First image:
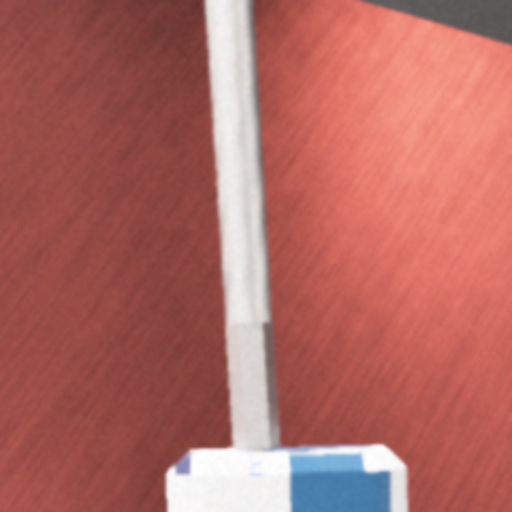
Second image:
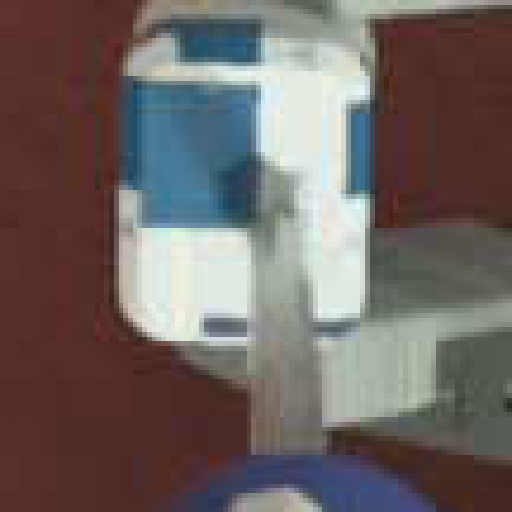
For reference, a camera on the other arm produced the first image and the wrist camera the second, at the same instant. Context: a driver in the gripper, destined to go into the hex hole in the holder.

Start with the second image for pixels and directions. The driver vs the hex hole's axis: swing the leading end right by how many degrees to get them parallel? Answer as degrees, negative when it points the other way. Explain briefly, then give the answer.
Leading end at (277,238)
30 mm back along its center line: (286,405)
If it were straight, that would be at (262,389)
The difference has a component of 23.6 px right
At about 19.17 px/mm, that's 23.6 / 19.17 = 1.2 mm
Its tail end leans asin(1.2 / 30) = 2° that way, so its leading end points left
Answer: 2

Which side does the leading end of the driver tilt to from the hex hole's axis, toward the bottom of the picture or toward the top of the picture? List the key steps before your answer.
Leading end at (277,238)
30 mm back along its center line: (286,405)
If it were straight, that would be at (262,389)
The difference has a component of 16.8 px toward the bottom of the picture
At about 18.37 px/mm, that's 16.8 / 18.37 = 0.9 mm
Its tail end leans asin(0.9 / 30) = 2° that way, so its leading end points toward the top of the picture
Answer: up

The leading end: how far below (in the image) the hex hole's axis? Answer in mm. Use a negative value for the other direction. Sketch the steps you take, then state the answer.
Leading end at (277,238), hex hole at (255,194)
Gap along the axis ≈ 0.2 mm
Pushed straight in, it lands at (277,237)
Its miss has a component of 43.1 px toward the bottom of the picture
Scale that way ≈ 16.48 px/mm
Offset = 43.1 / 16.48 = 2.6 mm
Answer: 2.6
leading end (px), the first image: (257,449)
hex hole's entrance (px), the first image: (289,451)
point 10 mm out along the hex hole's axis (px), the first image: (285,325)
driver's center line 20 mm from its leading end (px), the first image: (241,193)
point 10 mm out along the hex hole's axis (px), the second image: (250,239)
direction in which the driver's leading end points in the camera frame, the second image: [-0.07, -0.42, 0.91]
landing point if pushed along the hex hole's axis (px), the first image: (257,452)

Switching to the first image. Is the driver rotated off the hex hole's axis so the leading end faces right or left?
right

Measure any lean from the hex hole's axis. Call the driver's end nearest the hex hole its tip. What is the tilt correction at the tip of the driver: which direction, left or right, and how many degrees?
Left, 2°
